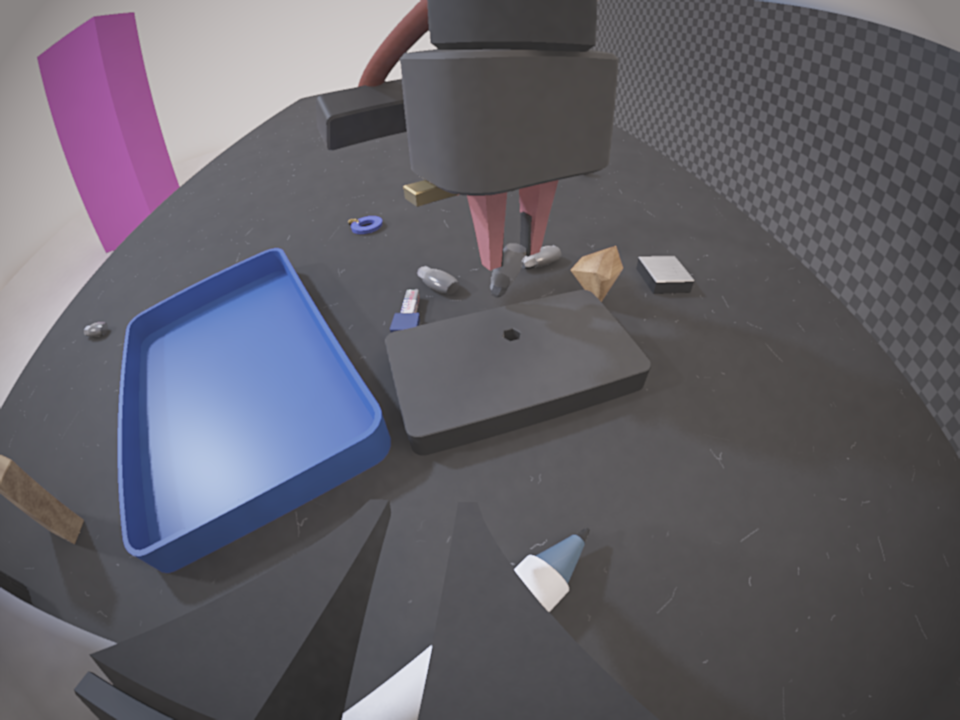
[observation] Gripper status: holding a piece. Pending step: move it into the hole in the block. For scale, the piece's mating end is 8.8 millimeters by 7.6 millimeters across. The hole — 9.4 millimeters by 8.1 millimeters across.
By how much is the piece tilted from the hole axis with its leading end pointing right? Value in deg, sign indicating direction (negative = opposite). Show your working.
Leading end at [495, 294]
20 mm back along its center line: [509, 263]
If it were straight, that would be at [495, 261]
The difference has a component of 14.1 px right
At about 2.04 px/mm, that's 14.1 / 2.04 = 6.9 mm
Its top leans asin(6.9 / 20) = 20° that way, so its leading end points left
Final answer: -20
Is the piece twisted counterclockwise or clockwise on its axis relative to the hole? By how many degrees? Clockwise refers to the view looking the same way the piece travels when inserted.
Counterclockwise, 15°
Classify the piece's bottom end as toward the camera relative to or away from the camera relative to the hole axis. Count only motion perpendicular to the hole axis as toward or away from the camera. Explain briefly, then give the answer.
Leading end at [495, 294], hole at [511, 334]
Gap along the axis ≈ 6.3 mm
Pushed straight in, it lands at [495, 304]
Its miss has a component of 30.3 px away from the camera
Scale that way ≈ 1.26 px/mm
Offset = 30.3 / 1.26 = 24.0 mm
Final answer: Away
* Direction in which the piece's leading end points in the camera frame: [-0.32, 0.66, 0.68]
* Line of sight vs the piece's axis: 56°
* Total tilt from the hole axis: 20°
